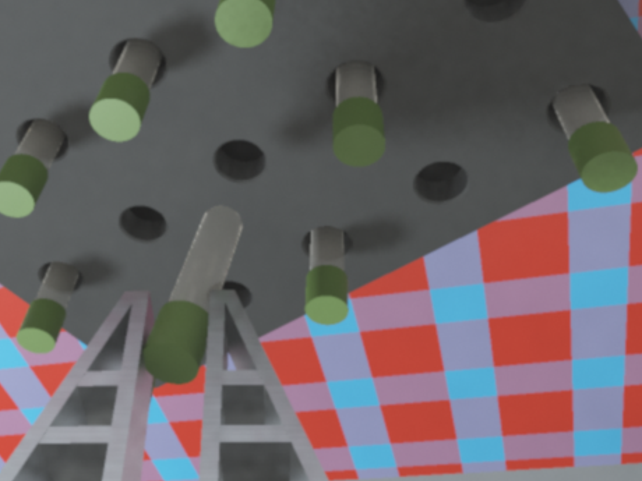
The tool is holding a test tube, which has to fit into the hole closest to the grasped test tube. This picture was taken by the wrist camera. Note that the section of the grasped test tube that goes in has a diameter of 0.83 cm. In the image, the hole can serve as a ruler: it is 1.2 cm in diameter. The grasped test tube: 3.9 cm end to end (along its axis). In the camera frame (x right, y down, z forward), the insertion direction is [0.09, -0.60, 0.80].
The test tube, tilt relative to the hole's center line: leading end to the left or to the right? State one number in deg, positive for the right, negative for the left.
+7
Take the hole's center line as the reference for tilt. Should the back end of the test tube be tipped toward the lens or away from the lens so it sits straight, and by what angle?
Away from the lens, 2°
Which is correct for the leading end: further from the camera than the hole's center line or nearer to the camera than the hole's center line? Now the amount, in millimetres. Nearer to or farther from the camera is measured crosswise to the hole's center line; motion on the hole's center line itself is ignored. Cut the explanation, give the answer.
Nearer, 1.8 mm
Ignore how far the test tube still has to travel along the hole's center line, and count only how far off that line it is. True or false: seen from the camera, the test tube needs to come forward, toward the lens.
False
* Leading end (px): [223, 220]
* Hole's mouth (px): [240, 161]
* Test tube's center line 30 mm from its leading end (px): [184, 325]
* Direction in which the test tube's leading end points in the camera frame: [0.21, -0.55, 0.81]
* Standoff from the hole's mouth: 22.9 mm
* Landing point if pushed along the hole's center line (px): [235, 154]
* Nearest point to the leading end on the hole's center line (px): [229, 227]
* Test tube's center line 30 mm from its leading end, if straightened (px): [203, 333]
